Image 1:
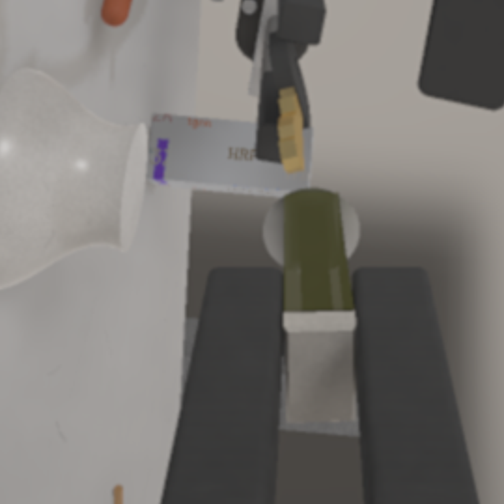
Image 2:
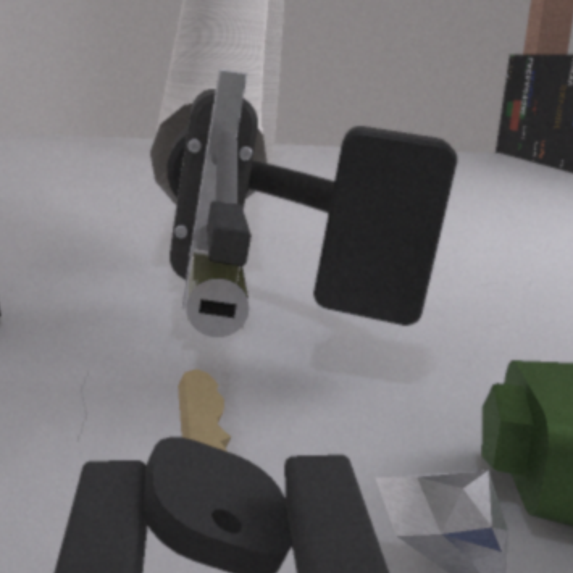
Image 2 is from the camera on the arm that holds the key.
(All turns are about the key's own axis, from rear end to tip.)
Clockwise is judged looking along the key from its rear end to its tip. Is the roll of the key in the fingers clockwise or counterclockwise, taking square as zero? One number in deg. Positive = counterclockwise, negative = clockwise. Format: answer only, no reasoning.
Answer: -26
